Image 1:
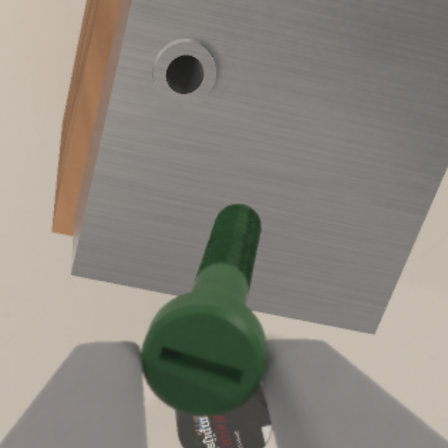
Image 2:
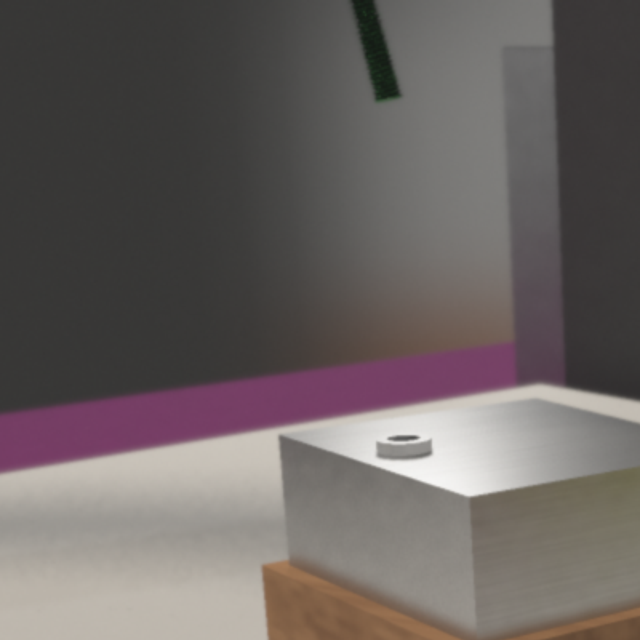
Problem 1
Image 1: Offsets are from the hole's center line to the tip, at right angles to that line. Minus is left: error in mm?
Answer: 2 mm
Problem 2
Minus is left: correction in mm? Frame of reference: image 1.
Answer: -2 mm
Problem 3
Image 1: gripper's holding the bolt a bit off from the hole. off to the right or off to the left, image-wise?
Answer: to the right
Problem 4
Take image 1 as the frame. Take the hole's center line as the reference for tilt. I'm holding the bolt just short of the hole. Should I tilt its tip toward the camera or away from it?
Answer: Toward the camera.
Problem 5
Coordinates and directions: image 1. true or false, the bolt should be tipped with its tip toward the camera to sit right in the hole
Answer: true
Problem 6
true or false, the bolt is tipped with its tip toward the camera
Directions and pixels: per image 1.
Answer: false
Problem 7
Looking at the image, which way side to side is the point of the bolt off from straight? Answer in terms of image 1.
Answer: Right
